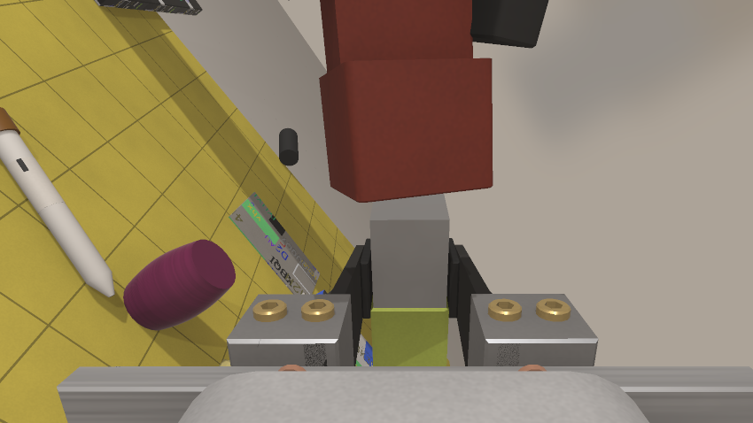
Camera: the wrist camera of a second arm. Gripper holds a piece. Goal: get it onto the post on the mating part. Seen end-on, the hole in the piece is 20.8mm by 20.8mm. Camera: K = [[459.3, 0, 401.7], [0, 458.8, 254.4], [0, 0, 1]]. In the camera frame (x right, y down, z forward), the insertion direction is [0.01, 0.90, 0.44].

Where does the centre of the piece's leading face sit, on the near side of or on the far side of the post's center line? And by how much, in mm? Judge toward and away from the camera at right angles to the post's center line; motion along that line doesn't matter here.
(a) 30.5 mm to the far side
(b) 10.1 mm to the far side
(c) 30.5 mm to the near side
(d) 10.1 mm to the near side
c
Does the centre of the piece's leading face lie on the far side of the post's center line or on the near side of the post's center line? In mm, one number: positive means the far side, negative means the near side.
-30.5
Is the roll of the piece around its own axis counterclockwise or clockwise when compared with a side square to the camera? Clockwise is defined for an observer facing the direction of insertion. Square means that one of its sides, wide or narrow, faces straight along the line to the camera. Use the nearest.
Counterclockwise
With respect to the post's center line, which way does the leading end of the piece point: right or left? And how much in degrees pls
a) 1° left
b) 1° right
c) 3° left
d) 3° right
d
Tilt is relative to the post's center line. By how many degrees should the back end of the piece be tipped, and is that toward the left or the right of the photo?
3°, toward the right.
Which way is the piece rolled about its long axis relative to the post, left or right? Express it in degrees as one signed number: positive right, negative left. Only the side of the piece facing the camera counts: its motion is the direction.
20
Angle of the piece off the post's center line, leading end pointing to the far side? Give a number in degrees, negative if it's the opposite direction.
-10
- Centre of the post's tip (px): (409, 206)
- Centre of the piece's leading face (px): (405, 187)
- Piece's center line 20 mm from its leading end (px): (399, 75)
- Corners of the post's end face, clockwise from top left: (374, 194), (444, 193), (449, 219), (369, 220)
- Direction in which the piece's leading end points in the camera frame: [0.06, 0.96, 0.28]
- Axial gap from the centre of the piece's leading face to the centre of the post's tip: 15.1 mm
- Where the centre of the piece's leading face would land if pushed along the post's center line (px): (405, 257)
